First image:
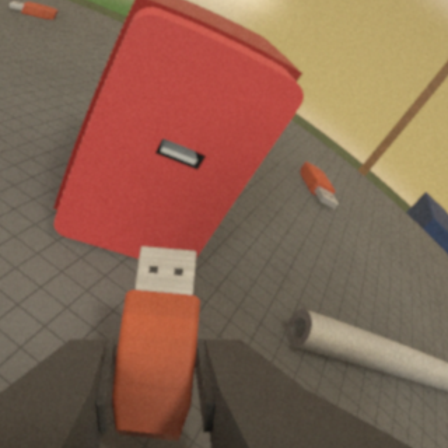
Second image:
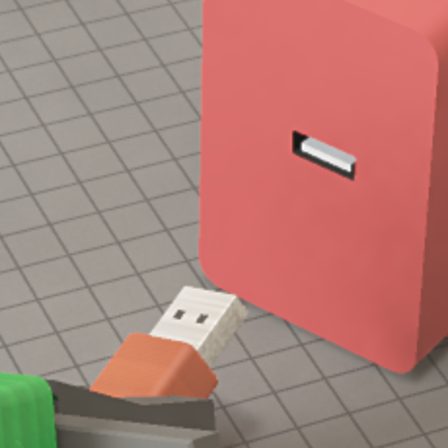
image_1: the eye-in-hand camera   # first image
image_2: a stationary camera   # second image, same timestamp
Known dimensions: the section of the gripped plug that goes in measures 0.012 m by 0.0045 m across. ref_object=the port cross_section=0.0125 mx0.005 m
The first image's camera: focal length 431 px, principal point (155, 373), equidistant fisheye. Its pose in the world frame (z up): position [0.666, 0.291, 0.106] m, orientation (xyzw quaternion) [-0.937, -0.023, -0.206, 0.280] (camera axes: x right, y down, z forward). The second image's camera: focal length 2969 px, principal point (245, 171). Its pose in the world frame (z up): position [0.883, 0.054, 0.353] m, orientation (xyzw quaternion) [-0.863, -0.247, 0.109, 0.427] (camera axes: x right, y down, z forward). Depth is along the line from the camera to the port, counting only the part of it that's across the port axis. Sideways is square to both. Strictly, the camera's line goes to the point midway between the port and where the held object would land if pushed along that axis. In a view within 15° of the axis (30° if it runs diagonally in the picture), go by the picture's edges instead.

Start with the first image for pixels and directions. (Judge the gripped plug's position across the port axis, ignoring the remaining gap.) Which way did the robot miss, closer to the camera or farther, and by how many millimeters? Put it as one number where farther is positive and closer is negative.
+9.4 mm
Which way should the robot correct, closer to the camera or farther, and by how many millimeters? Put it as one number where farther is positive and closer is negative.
-9.4 mm
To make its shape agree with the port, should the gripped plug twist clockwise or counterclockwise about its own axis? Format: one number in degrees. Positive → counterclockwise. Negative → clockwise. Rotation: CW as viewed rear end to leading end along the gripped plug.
-23
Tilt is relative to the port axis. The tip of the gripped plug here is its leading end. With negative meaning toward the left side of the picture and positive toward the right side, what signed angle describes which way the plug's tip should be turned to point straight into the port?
-8°
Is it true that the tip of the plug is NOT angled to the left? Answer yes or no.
yes
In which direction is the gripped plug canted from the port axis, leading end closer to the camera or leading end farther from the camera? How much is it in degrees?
18 degrees closer
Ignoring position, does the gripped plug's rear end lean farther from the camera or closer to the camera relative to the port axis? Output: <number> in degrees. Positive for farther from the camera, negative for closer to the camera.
18
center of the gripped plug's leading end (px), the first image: (168, 253)
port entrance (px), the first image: (180, 154)
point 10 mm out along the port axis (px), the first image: (182, 172)
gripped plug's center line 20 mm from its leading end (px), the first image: (159, 337)
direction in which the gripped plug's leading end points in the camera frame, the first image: [0.11, -0.96, 0.27]
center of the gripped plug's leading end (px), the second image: (217, 298)
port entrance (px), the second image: (323, 155)
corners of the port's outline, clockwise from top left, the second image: (292, 129), (356, 157), (354, 181), (291, 153)
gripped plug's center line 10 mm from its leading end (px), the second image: (182, 346)
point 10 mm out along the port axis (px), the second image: (288, 185)
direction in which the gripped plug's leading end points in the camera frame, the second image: [0.54, -0.73, 0.42]
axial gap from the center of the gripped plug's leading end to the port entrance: 29.7 mm
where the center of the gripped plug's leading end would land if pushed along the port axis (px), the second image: (323, 206)
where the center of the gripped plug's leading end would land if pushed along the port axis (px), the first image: (166, 185)
